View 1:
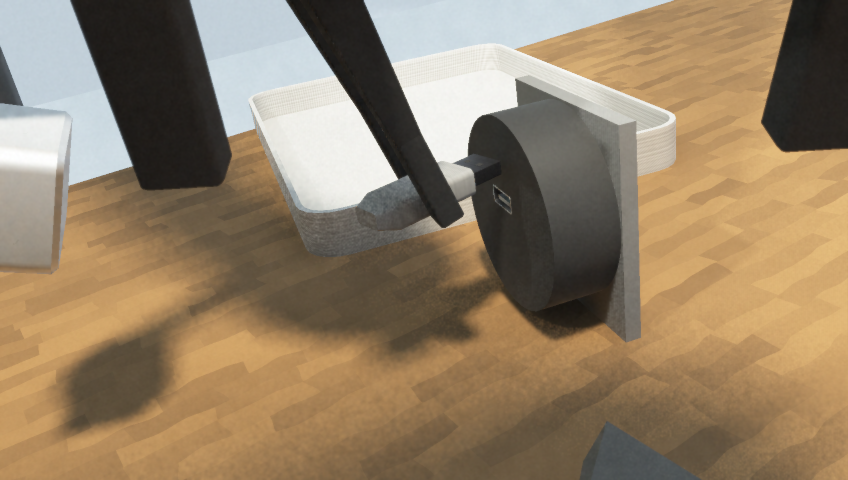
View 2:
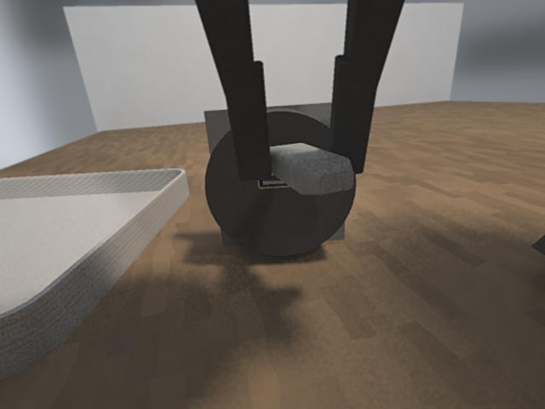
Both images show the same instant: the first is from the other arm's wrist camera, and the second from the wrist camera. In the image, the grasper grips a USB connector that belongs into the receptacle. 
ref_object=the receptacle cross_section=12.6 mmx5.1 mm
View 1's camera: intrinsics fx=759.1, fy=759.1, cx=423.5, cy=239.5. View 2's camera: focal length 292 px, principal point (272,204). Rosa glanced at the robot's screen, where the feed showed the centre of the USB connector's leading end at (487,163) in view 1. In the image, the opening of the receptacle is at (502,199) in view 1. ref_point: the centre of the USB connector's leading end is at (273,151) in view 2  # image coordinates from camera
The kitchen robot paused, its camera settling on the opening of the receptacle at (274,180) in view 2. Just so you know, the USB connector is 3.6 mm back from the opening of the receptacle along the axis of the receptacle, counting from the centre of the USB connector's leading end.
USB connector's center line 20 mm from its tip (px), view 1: (438,186)
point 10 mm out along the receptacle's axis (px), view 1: (472,207)
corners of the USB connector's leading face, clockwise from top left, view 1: (473,153), (500,160), (502,174), (475,166)
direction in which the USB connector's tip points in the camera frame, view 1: [0.77, -0.38, 0.52]
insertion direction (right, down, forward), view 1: [0.94, -0.26, 0.23]
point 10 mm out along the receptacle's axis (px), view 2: (274,188)
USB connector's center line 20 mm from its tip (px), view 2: (294,161)
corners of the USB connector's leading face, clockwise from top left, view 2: (258,147), (287,143), (287,154), (259,158)
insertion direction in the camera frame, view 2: [0.01, -0.37, 0.93]
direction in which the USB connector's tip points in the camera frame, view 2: [-0.34, -0.33, 0.88]
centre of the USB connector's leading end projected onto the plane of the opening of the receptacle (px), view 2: (273,149)
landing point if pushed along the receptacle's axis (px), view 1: (498,160)

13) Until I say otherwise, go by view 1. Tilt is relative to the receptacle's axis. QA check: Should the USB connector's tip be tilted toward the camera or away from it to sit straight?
The tip should be tilted 19° toward the camera.

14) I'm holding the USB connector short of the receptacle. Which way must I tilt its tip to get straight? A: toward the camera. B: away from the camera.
A

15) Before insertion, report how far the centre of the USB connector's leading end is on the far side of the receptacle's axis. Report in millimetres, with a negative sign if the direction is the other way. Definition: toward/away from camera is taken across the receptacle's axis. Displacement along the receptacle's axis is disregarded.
-5.7

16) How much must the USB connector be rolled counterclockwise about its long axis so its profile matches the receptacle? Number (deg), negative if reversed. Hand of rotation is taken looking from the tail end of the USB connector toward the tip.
0

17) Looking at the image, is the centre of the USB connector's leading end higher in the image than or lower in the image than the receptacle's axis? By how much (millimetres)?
11.8 mm higher

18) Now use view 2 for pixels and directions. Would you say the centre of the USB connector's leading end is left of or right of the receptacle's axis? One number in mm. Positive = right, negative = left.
-0.3
